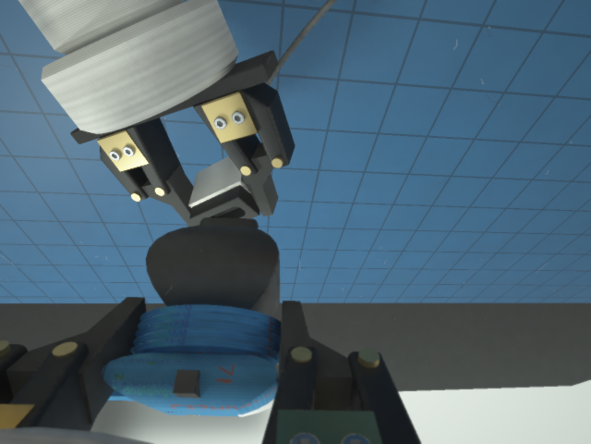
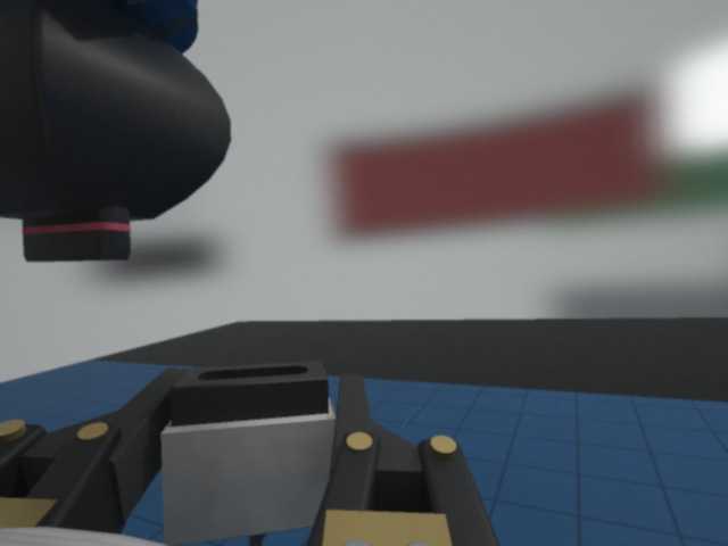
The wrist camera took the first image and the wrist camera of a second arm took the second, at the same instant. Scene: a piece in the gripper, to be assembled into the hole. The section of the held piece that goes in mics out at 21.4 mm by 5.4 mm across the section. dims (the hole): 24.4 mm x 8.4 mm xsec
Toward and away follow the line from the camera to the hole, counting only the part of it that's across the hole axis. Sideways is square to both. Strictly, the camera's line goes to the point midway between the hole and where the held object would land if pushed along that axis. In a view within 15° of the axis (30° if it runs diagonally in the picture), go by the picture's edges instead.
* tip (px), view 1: [229, 222]
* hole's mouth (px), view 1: [224, 217]
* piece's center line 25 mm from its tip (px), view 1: [220, 283]
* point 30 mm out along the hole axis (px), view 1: [214, 271]
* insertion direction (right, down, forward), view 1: [0.01, -0.82, 0.57]
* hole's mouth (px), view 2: [254, 372]
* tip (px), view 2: [76, 261]
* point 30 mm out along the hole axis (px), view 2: [251, 241]
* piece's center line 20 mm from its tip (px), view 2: [71, 138]
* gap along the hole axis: 26 mm
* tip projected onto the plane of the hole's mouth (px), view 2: [81, 414]
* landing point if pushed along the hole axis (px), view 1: [237, 172]
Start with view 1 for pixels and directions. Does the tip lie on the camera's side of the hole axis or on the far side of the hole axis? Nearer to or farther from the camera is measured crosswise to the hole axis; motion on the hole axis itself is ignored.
camera's side
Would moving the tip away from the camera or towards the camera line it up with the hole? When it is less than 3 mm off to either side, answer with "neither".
away
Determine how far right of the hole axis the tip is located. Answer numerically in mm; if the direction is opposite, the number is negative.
3
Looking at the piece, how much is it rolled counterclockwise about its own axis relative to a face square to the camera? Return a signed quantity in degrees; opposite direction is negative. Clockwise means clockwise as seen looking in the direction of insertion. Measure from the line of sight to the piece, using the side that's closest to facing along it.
13
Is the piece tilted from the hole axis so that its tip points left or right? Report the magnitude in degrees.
0°
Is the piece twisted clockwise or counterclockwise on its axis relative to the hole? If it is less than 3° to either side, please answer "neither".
clockwise
